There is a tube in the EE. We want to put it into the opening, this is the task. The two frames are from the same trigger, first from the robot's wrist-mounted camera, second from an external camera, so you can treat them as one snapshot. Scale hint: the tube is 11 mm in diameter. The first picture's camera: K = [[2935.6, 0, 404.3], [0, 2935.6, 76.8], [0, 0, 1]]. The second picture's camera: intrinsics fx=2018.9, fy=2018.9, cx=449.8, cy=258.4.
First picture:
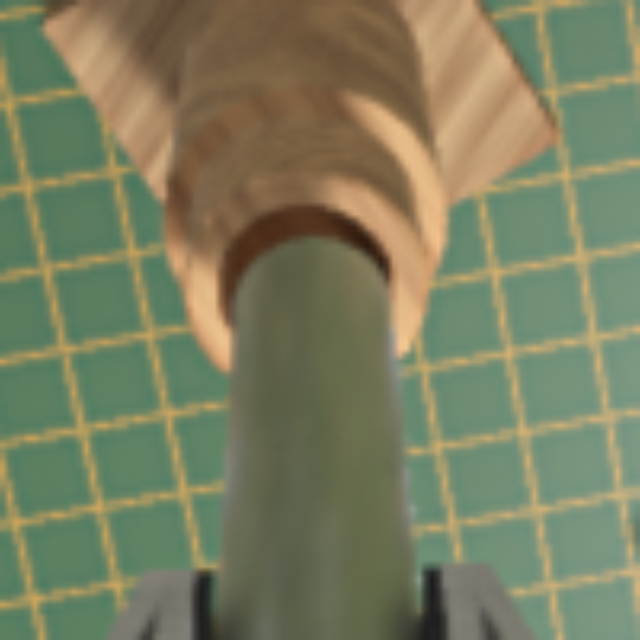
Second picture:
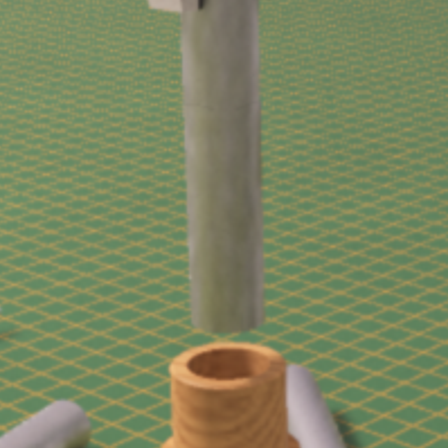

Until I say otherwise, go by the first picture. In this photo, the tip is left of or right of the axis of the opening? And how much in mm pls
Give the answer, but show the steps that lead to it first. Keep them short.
Tip at (313,313), opening at (305,288)
Gap along the axis ≈ 7.5 mm
Pushed straight in, it lands at (312,275)
Its miss has a component of 7.1 px right
Scale that way ≈ 14.06 px/mm
Offset = 7.1 / 14.06 = 0.5 mm
=> 0.5 mm right
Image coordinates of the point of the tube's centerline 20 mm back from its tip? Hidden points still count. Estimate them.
(315,427)
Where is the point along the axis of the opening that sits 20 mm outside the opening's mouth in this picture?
(306,396)
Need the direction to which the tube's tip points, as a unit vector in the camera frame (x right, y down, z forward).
[-0.04, -0.28, 0.96]
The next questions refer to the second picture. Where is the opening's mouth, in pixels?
(228,363)
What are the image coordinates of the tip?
(228,319)
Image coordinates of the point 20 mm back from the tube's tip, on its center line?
(224,192)
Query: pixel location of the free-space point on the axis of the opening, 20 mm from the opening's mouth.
(225,238)
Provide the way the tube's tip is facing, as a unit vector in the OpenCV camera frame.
[-0.01, 0.94, 0.34]
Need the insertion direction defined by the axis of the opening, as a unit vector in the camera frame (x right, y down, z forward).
[-0.01, 0.94, 0.34]
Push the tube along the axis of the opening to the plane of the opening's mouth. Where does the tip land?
(229,366)
